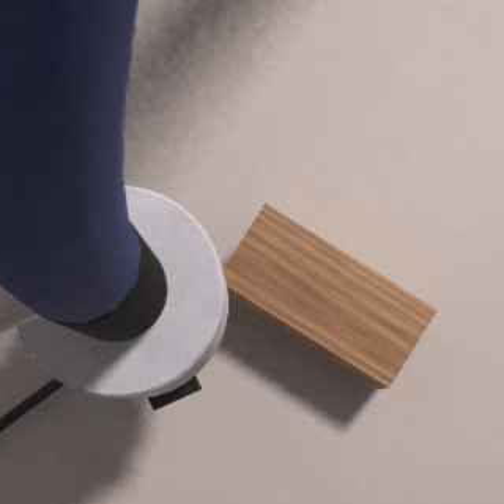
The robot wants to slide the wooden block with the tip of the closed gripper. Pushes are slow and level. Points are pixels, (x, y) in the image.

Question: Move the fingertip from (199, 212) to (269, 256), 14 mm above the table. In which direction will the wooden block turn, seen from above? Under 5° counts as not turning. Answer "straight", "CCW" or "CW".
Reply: straight
